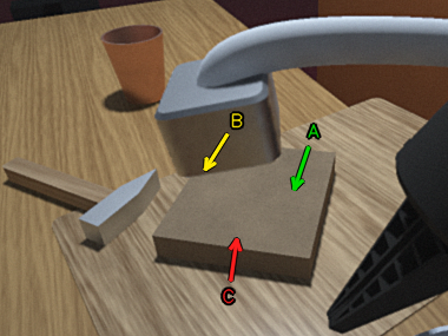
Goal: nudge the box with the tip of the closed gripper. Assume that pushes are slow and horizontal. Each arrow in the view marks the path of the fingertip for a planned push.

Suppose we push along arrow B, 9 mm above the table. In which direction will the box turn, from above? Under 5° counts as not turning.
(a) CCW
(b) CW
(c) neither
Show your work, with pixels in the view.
The push goes from [227, 134] to [205, 169].
In the view, it goes mostly down.
The center of mass is at [254, 199].
The push's line passes left of the center of mass.
Pushing down, left of the center of mass, turns it counterclockwise.
Answer: a
